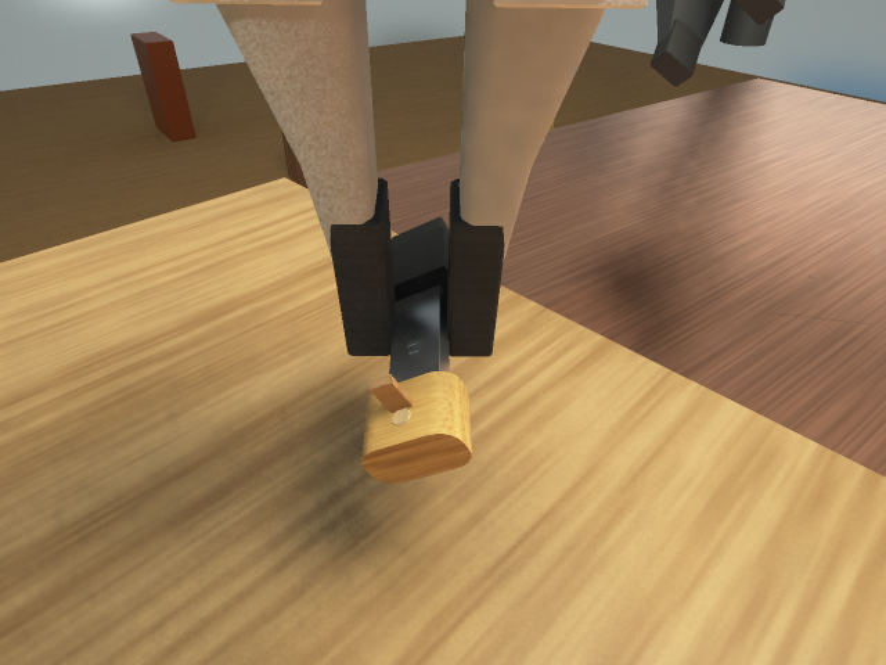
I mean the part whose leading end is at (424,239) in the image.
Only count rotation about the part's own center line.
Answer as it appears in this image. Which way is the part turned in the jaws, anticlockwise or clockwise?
Anticlockwise
